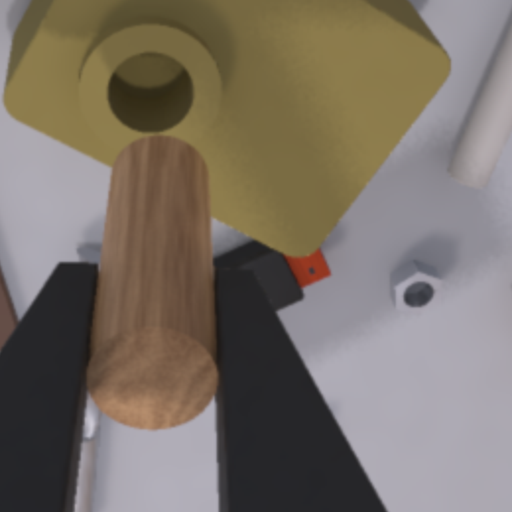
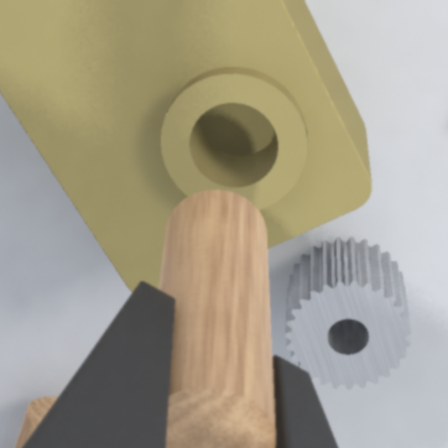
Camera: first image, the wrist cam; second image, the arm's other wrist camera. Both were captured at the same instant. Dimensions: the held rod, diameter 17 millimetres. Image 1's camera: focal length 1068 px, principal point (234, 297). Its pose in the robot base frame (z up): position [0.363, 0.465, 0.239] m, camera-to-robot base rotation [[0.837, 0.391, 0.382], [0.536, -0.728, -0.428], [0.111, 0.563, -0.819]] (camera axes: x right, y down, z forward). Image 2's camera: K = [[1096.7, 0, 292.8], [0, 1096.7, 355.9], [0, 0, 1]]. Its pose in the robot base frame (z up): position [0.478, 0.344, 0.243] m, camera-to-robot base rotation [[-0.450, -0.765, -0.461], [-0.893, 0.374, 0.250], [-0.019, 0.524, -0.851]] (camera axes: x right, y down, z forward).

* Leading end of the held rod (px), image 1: (160, 180)
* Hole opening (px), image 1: (150, 93)
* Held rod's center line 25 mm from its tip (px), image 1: (157, 256)
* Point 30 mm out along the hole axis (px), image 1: (158, 161)
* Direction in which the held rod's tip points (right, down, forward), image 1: [-0.04, -0.56, 0.83]
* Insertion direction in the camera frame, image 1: [-0.11, -0.56, 0.82]
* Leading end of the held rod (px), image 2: (216, 235)
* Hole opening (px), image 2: (233, 146)
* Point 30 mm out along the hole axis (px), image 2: (222, 208)
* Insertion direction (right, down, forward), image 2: [0.02, -0.52, 0.85]
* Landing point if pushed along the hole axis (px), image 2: (231, 150)
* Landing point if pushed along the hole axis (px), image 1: (149, 88)

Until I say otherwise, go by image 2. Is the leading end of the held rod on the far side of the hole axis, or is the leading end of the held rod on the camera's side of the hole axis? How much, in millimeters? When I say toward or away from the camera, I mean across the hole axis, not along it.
1.1 mm to the far side

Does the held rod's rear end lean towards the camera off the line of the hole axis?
No

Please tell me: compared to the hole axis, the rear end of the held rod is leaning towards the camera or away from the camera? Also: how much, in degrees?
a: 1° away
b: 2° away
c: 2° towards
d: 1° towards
b

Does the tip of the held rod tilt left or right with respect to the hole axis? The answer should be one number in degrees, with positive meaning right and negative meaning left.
-4

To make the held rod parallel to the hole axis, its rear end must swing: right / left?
Left
